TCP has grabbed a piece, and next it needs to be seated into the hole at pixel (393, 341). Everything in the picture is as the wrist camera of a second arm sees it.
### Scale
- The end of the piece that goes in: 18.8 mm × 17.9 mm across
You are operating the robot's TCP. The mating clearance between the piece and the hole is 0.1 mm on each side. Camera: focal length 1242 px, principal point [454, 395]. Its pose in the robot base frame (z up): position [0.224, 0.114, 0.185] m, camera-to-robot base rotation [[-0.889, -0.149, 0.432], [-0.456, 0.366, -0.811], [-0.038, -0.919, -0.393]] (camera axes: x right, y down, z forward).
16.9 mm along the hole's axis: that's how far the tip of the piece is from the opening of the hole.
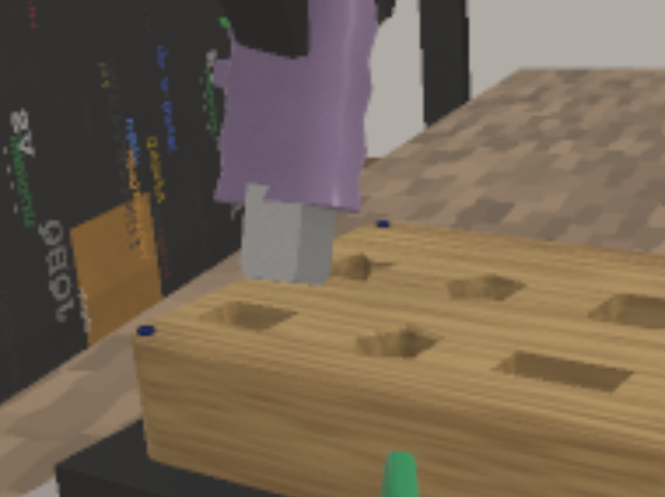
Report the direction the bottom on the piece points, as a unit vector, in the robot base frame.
[-0.04, 0.35, -0.93]
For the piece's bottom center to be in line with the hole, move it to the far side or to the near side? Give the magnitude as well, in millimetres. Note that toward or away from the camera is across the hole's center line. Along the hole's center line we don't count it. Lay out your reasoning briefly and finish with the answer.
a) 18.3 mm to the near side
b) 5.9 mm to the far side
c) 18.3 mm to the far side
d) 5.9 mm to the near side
Bottom at [280, 281], hole at [393, 341]
Gap along the axis ≈ 16.9 mm
Pushed straight in, it lands at [288, 359]
Its miss has a component of 9.9 px to the near side
Scale that way ≈ 1.69 px/mm
Offset = 9.9 / 1.69 = 5.9 mm
=> b
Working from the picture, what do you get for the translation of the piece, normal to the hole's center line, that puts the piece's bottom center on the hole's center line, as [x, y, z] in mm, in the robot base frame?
[-15.3, -17.2, 0.0]
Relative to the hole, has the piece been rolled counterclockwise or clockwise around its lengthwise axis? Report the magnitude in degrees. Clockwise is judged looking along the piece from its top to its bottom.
counterclockwise, 1 degree
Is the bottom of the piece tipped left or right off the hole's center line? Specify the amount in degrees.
left, 10 degrees
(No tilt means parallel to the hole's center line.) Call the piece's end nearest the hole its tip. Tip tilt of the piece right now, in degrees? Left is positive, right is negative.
+10°
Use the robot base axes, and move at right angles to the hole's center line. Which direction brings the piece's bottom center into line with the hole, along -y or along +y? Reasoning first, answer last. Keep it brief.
Move right ≈ 22.3 mm, along [-0.83, -0.55, 0.00]
Move to the far side ≈ 5.9 mm, along [0.55, -0.83, 0.00]
y: 22.3 × -0.55 + 5.9 × -0.83 = -17.2 mm
=> -y
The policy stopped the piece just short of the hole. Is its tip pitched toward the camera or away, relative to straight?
Its tip is pitched toward the camera.
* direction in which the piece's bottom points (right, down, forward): [-0.09, 0.99, 0.06]
